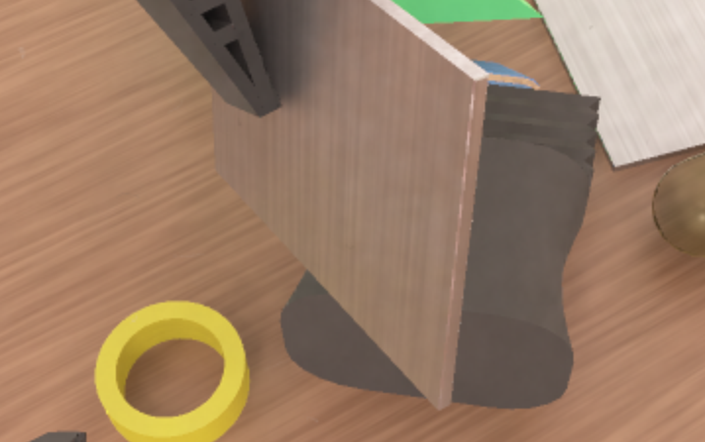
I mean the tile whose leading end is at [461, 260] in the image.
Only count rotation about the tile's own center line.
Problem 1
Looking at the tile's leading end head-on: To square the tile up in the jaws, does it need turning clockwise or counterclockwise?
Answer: counterclockwise

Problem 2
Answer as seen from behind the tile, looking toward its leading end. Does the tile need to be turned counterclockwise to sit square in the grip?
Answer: no

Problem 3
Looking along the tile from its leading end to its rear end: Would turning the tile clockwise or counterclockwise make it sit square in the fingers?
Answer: counterclockwise
